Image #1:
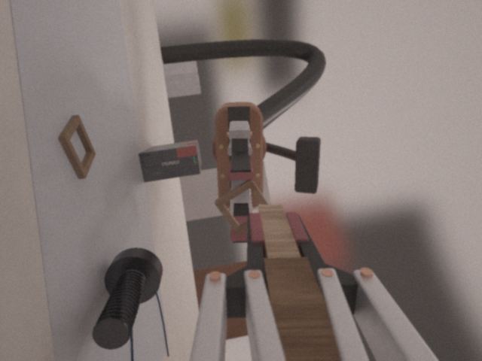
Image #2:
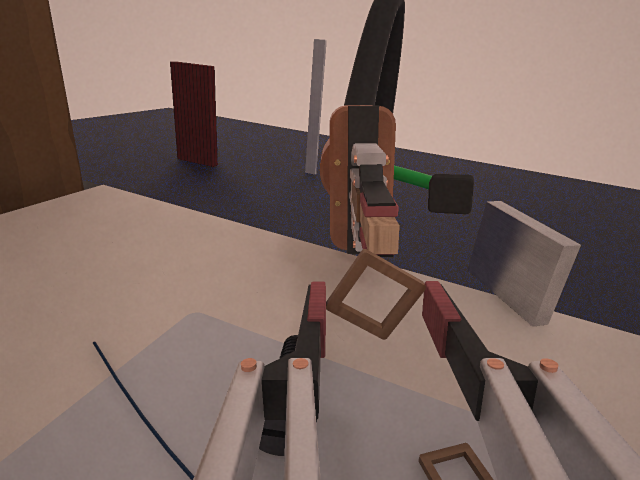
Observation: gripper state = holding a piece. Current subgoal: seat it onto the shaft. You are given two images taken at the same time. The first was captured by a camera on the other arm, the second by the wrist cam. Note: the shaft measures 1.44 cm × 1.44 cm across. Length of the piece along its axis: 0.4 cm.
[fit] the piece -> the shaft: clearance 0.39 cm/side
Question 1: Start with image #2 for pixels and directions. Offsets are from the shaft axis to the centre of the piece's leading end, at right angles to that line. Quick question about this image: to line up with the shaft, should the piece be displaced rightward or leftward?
It should be displaced rightward.

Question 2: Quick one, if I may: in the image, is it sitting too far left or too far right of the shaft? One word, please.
left

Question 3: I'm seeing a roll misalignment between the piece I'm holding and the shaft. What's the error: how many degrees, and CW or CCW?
32° CW

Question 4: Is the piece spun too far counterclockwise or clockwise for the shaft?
Clockwise

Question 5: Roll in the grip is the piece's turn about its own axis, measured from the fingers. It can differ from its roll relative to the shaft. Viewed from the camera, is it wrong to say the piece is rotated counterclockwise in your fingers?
Yes

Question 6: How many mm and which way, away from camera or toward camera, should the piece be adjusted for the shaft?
12.7 mm toward the camera.
